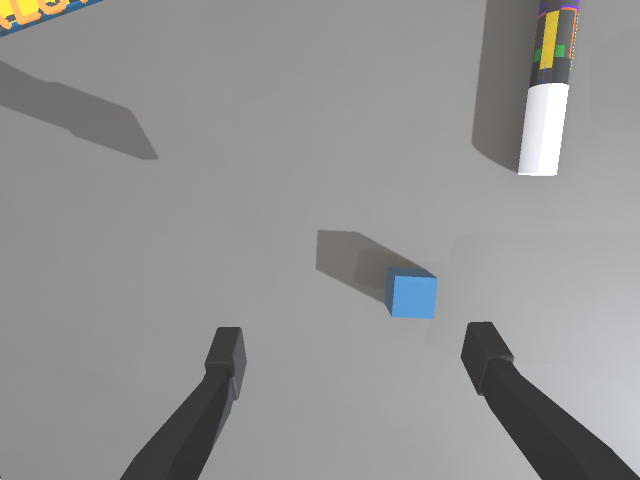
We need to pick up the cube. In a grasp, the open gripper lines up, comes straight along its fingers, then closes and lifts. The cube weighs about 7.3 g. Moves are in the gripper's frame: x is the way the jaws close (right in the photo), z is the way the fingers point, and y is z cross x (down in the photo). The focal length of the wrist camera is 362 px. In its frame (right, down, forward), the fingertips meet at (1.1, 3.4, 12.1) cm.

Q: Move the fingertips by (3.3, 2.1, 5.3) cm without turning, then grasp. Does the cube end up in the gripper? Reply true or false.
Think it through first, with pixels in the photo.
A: Open fingertips: (337, 299) and (486, 296)
Their height above the table: 1.5 cm
Way in: clear.
The fingers overlap it by 0.8 cm from their tips.
Width at the pads: 2.0 cm
Once gripped, the pads press on it head-on.
Weight: about 7.3 g
Center of mass: (409, 291)
The pads can hold that.
Answer: true

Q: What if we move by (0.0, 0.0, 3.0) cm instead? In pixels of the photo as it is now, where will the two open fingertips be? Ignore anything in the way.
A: (257, 292) and (437, 288)

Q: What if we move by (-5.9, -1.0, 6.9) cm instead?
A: (147, 231) and (296, 228)

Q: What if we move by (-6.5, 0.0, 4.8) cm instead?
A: (120, 271) and (281, 267)

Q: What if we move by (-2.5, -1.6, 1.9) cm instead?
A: (179, 275) and (382, 271)

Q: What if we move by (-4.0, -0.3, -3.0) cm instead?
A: (65, 425) and (349, 419)

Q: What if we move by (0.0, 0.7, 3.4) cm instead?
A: (261, 300) and (432, 297)
